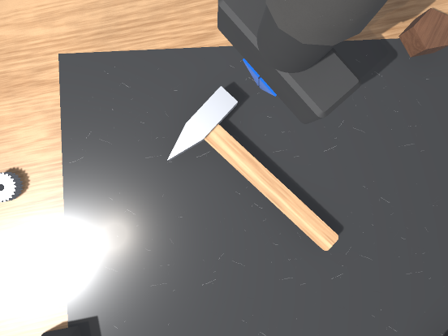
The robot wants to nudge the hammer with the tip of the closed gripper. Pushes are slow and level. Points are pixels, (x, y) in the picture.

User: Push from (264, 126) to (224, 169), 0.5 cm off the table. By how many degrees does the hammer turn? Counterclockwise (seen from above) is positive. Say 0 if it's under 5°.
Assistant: -37
